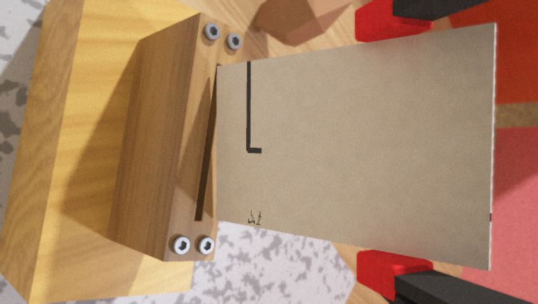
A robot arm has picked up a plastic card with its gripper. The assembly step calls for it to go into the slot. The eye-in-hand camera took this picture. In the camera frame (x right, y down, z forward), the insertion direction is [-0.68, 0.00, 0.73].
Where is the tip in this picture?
(217, 143)
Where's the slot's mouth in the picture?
(209, 141)
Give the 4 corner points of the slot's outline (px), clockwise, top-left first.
(217, 63), (223, 66), (201, 221), (194, 220)
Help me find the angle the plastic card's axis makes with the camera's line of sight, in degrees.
43.7
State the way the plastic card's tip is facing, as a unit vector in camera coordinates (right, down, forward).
[-0.78, -0.02, 0.63]
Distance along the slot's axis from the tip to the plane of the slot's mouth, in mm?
1.9 mm
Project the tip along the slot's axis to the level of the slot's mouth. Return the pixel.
(213, 143)
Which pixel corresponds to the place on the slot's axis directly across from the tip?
(212, 141)
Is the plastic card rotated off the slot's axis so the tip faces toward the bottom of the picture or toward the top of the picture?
Up
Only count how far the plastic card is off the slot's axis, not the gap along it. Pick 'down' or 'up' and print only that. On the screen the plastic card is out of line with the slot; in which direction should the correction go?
up
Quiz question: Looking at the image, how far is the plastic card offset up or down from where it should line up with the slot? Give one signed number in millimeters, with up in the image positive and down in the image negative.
-0.9 mm
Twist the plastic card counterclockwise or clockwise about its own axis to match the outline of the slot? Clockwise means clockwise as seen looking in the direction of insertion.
Clockwise
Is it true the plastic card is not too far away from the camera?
No
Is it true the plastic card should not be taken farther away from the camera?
Yes
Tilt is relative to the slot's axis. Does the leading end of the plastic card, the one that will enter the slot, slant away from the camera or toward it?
toward
